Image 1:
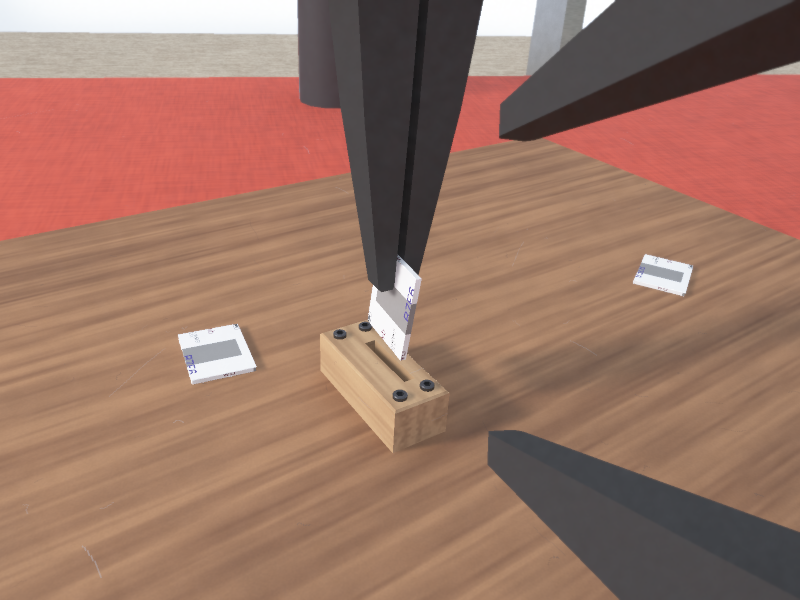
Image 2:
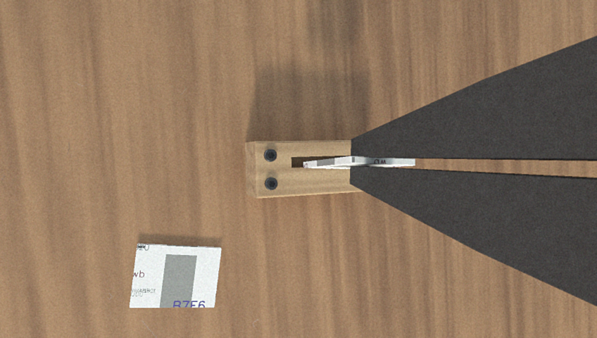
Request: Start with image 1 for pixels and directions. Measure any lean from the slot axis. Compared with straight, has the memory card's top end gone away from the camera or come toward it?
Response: Toward
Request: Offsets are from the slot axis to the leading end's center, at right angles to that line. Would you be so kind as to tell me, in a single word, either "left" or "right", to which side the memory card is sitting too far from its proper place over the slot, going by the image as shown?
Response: left
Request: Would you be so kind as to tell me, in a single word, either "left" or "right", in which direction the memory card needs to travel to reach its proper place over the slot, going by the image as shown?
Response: right
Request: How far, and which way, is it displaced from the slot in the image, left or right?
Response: 1 mm left
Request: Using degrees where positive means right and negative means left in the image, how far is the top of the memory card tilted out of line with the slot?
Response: 6°
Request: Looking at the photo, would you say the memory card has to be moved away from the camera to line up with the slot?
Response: Yes
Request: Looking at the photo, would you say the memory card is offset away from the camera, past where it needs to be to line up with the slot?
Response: No
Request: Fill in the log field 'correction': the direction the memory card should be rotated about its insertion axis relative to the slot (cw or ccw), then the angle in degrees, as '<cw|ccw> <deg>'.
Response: ccw 3
